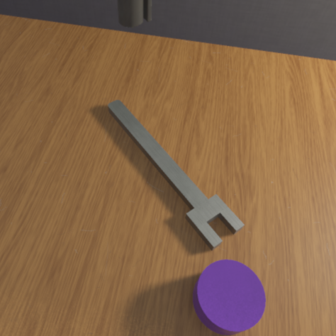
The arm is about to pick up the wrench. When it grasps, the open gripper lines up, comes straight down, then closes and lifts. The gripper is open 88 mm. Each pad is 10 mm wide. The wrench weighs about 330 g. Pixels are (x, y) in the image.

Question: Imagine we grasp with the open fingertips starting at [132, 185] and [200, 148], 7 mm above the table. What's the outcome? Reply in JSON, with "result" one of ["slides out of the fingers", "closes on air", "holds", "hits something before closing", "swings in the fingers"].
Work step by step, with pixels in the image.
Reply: Way in: clear.
The fingers overlap it by 3 mm from their tips.
Width at the pads: 16 mm
Once gripped, the pads press on it head-on.
Weight: about 330 g
Center of mass: [167, 168], 1 mm horizontally from the middle of where it's gripped
The pads can hold that.
Answer: {"result": "holds"}
